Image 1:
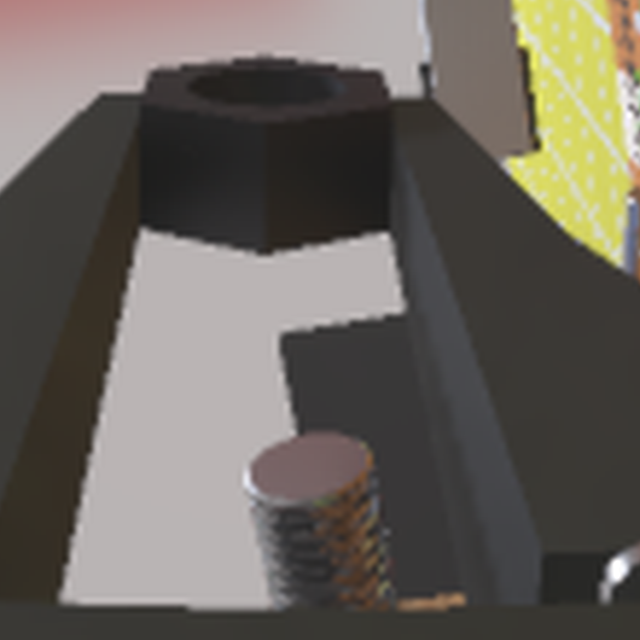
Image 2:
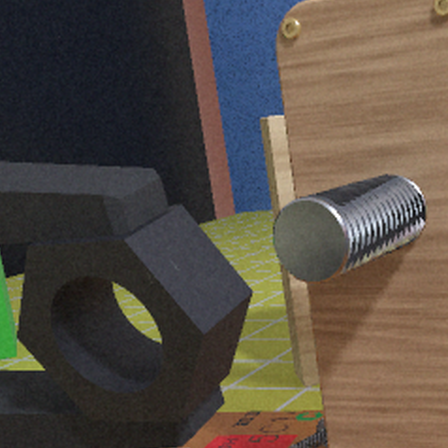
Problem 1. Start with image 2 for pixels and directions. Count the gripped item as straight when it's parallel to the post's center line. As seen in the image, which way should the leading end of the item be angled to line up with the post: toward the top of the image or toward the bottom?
bottom
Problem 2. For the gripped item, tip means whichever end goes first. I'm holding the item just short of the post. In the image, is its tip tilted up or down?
Up
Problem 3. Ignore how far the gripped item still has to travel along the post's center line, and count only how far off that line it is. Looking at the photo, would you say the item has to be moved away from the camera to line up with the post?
No
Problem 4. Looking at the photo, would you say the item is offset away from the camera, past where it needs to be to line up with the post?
Yes
